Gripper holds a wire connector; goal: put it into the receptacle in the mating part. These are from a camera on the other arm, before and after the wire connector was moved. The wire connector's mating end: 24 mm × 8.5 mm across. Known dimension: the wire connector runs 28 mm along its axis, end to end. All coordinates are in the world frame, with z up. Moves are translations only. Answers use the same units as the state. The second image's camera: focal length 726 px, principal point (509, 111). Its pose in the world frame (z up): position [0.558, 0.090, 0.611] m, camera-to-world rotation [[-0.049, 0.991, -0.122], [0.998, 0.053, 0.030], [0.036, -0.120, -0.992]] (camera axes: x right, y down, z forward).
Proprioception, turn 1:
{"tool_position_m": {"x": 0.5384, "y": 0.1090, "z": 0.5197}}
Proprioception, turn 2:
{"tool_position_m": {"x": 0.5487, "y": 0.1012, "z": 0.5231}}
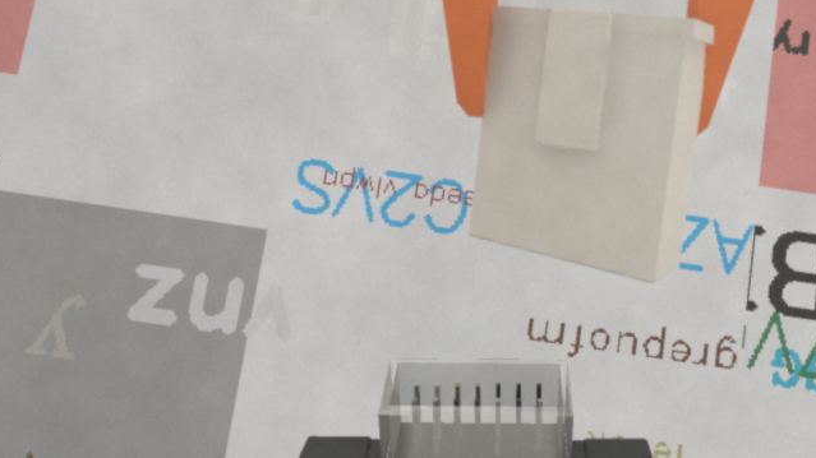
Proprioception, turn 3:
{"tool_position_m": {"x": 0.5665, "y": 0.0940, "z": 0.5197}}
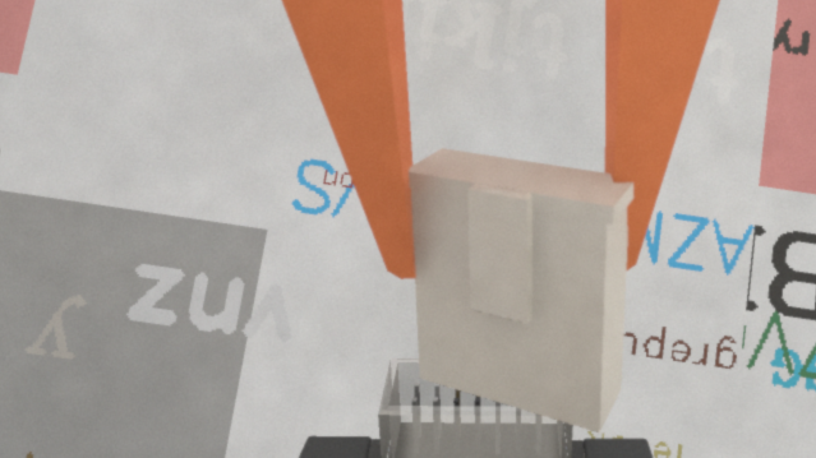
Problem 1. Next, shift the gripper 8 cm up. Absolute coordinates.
{"x": 0.5665, "y": 0.0940, "z": 0.5997}

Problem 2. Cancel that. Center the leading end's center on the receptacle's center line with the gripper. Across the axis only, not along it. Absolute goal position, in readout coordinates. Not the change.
{"x": 0.5617, "y": 0.0884, "z": 0.5101}
